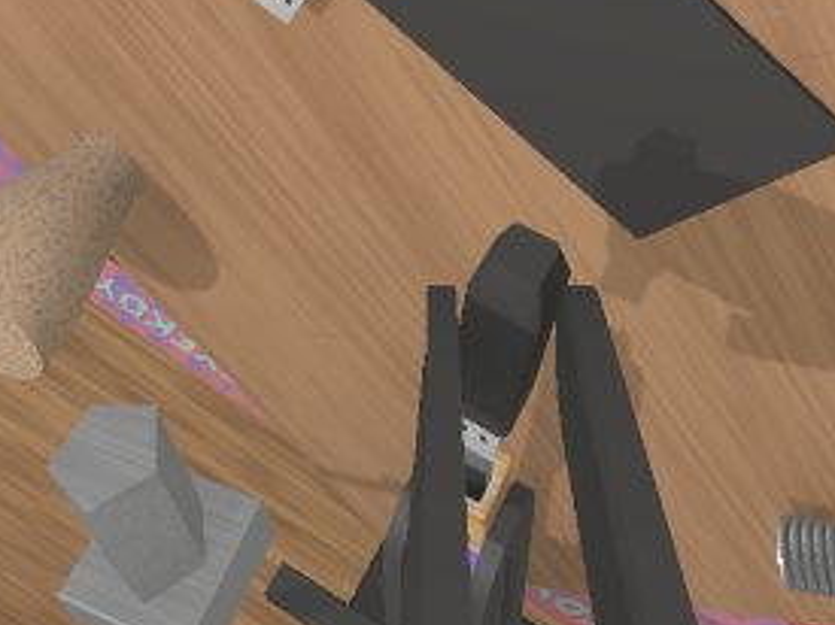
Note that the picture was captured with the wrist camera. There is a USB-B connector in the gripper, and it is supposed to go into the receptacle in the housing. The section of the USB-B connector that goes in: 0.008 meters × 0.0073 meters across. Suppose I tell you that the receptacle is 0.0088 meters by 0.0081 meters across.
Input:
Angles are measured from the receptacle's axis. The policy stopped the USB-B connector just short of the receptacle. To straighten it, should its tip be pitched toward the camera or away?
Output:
Its tip should be pitched toward the camera.

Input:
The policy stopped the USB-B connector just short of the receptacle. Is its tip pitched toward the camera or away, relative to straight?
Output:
Its tip is pitched away from the camera.

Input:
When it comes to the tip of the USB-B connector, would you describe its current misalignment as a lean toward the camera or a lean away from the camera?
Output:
Away

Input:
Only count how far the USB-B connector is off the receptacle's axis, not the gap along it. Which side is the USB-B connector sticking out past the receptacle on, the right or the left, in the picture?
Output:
right

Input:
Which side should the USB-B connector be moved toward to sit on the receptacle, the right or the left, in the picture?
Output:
left

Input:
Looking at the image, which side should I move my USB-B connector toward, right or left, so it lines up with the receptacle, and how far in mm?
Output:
Left, 1.8 mm

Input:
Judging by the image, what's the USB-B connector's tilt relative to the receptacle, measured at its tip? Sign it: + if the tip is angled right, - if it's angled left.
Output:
-5.4°
